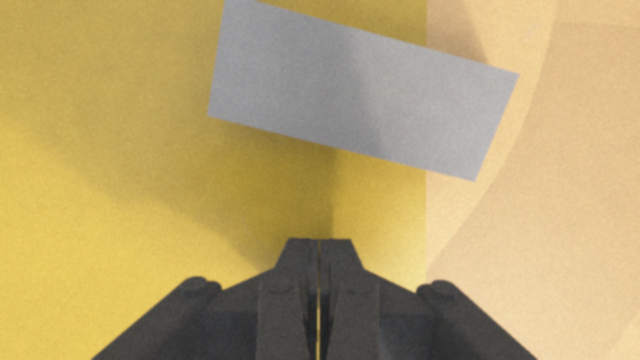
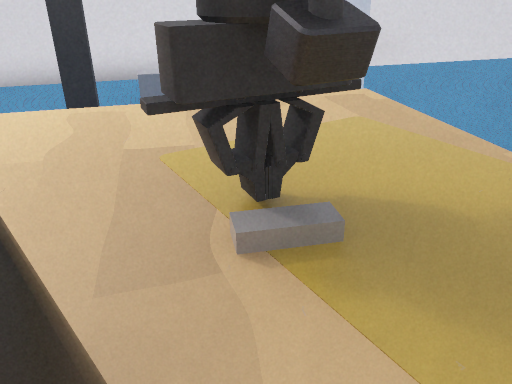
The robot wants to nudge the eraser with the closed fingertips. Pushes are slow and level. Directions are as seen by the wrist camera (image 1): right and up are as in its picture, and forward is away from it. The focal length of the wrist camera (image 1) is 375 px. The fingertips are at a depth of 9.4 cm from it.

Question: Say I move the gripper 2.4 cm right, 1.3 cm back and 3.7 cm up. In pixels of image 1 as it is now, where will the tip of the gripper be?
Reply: (432, 124)

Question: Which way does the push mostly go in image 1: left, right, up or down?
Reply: up

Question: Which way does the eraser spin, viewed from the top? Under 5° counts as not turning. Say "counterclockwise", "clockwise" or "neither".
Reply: counterclockwise
